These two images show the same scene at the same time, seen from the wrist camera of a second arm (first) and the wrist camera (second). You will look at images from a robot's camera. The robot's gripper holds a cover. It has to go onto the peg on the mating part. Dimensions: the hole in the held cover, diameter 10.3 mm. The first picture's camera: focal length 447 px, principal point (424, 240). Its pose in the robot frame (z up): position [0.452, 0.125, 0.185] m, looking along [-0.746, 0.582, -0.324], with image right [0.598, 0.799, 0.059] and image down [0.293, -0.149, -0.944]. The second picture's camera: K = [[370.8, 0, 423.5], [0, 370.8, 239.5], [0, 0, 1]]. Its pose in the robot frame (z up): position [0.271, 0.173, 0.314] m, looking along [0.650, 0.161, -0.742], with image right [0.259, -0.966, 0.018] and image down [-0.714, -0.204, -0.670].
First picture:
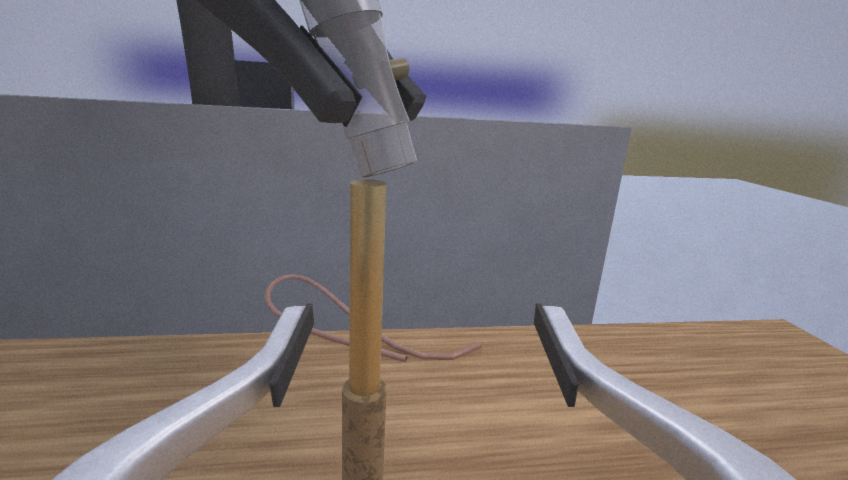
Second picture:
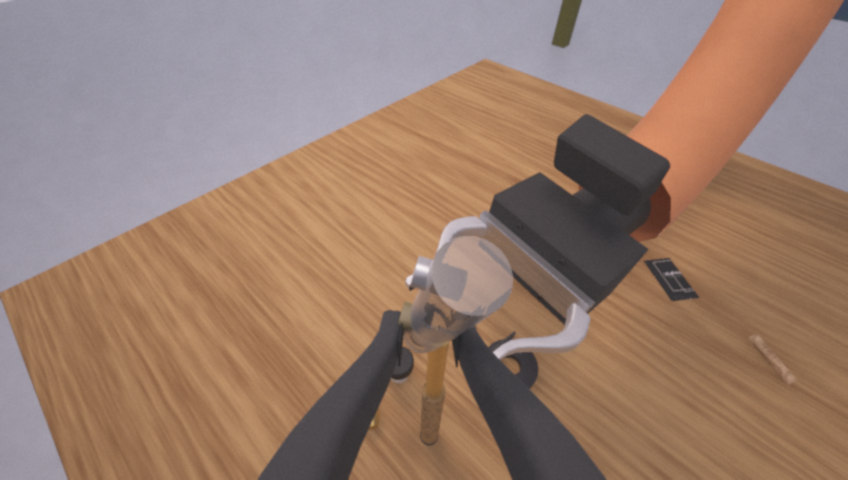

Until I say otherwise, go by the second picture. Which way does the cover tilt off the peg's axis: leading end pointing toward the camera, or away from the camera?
Away
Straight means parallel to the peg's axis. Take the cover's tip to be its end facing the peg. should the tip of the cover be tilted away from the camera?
no
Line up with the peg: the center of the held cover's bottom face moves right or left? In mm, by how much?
Right, 8.1 mm
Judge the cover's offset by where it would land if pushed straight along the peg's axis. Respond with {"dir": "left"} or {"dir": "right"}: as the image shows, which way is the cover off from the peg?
{"dir": "left"}
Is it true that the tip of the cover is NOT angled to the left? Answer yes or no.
no
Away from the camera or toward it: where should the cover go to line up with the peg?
Away from it
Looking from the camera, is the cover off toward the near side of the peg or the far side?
Near side
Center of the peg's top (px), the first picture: (368, 183)
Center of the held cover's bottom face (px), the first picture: (389, 169)
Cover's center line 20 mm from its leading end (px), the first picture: (367, 96)
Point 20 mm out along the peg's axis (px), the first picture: (369, 104)
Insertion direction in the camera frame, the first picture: [-0.06, 0.94, 0.32]
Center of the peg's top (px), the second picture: (439, 337)
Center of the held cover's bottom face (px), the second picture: (421, 334)
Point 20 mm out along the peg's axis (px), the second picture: (441, 314)
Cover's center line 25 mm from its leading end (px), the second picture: (430, 323)
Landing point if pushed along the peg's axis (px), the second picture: (421, 337)
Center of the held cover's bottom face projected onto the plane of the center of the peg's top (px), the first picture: (388, 179)
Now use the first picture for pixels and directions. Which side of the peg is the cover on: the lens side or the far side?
the far side
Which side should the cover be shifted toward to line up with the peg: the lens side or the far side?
the lens side
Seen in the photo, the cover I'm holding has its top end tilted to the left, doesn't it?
Yes
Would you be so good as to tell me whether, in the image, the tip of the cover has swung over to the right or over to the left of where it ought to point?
It has swung 18° over to the right.
